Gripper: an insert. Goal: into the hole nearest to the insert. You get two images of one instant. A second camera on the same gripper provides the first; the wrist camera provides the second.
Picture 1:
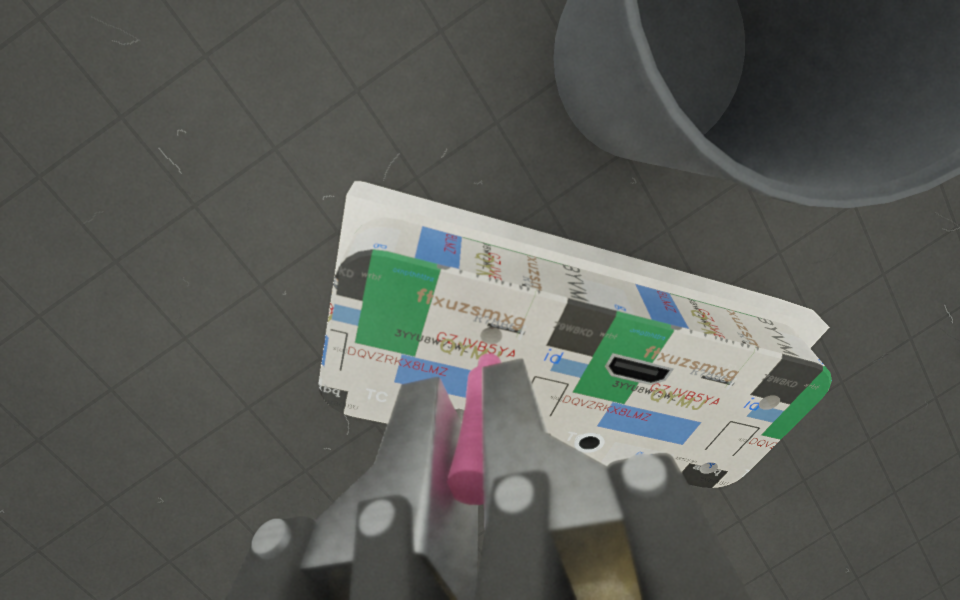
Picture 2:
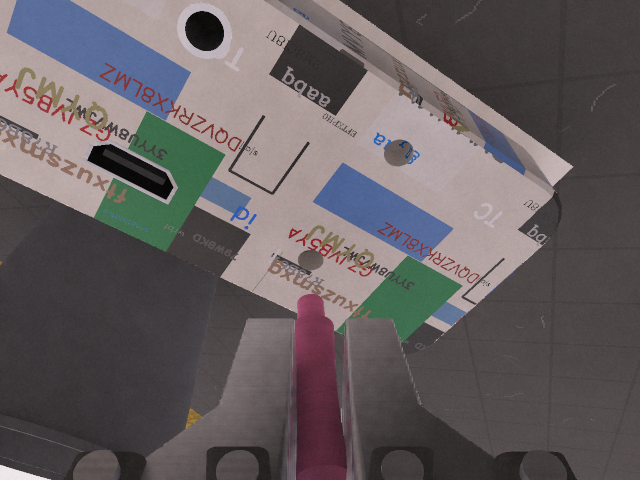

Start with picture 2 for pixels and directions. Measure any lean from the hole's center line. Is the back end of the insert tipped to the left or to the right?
right
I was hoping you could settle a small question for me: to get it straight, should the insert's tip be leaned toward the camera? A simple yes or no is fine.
No
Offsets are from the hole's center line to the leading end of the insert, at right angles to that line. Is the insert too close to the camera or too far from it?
Too far
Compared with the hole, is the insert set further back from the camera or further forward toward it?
Further back
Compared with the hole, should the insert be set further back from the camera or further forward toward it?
Further forward
